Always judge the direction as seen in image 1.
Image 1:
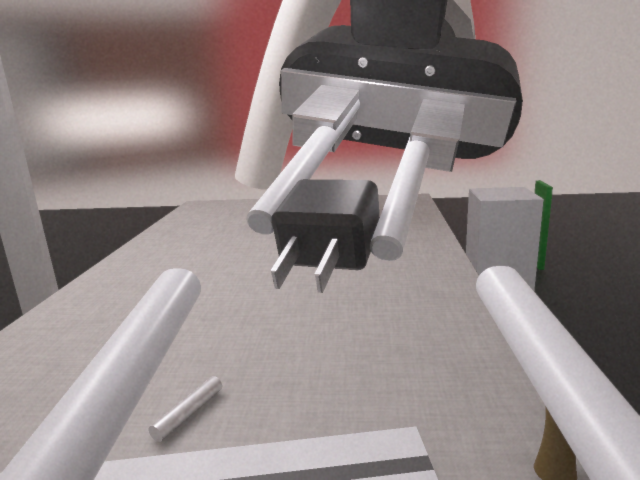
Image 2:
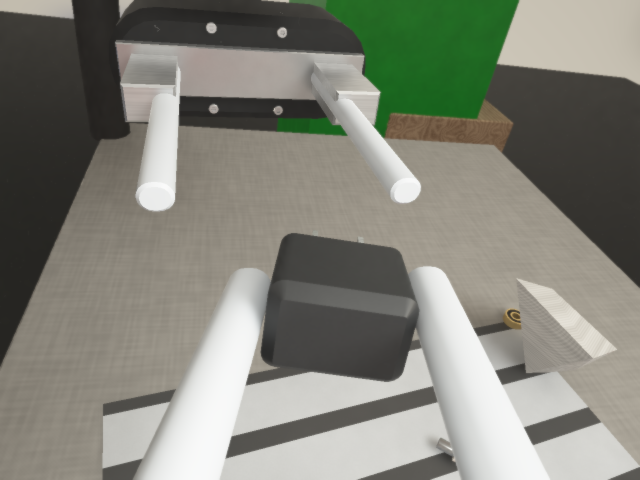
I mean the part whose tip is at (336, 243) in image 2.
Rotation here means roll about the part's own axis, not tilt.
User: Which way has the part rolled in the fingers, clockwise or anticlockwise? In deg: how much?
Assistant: 10° anticlockwise
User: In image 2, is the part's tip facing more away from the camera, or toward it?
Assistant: away
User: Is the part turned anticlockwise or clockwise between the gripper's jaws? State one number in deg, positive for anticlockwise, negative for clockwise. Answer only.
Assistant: 10
